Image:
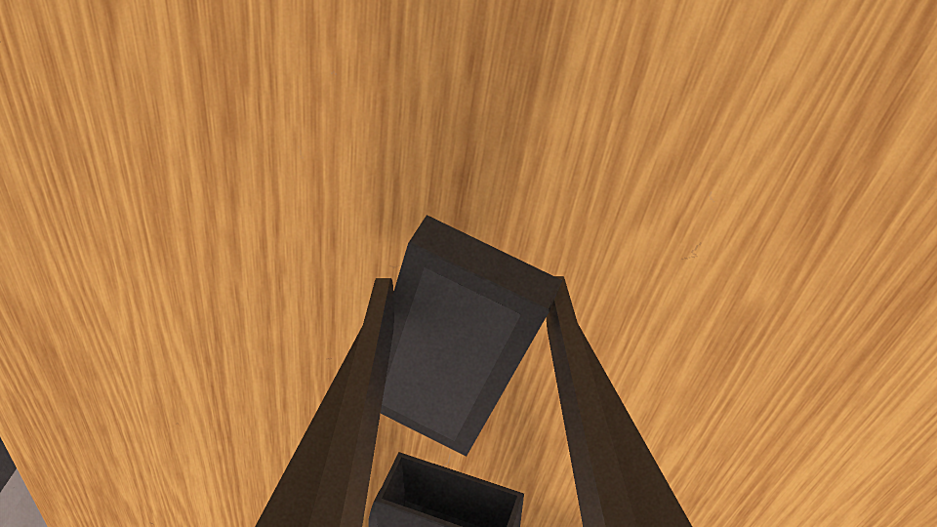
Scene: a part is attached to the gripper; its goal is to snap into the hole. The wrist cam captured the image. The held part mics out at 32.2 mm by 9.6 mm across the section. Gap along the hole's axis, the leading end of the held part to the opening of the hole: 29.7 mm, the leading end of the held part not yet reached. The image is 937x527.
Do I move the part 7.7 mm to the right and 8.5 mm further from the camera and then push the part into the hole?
Not yet. That move goes the wrong way. Tilt the part's back end 13° to the left and 7° further from the camera, pivoting on its leading end. Shift the part 7.7 mm to the right and 8.5 mm nearer to the camera. Then guide it straight in.
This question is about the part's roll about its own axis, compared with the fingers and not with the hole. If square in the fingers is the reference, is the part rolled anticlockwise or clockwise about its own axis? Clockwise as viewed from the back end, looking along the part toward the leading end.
clockwise
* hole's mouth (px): (449, 497)
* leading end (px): (420, 416)
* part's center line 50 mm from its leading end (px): (464, 313)
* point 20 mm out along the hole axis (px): (449, 461)
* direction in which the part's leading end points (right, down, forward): [-0.25, 0.62, 0.75]
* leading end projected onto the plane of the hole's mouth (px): (423, 472)
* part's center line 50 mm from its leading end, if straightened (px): (413, 292)
